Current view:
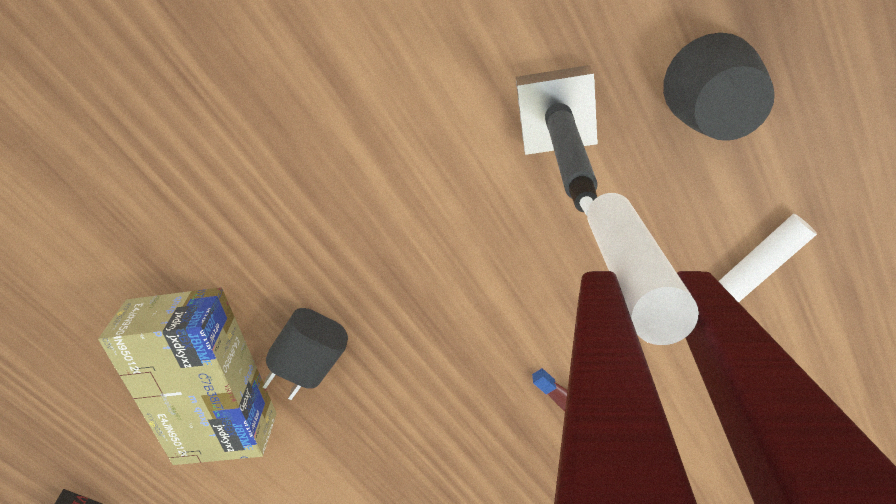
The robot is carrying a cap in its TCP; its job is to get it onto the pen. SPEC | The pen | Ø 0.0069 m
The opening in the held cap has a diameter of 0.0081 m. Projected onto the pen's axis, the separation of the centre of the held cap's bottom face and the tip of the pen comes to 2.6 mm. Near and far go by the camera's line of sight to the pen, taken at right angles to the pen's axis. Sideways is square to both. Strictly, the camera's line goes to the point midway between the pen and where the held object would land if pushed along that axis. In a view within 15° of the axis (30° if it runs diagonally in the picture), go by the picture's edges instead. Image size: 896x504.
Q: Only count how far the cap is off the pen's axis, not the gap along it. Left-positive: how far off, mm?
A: -5 mm
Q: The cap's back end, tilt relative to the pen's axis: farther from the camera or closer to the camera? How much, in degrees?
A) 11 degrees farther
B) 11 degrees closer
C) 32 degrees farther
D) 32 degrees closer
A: B
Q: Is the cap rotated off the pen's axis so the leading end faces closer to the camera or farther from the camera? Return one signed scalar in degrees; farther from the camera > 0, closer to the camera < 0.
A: 11
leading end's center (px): (609, 214)
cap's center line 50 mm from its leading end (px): (656, 300)
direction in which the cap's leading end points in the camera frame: [0.06, -0.38, 0.92]
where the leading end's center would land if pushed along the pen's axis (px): (607, 209)
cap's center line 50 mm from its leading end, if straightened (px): (658, 344)
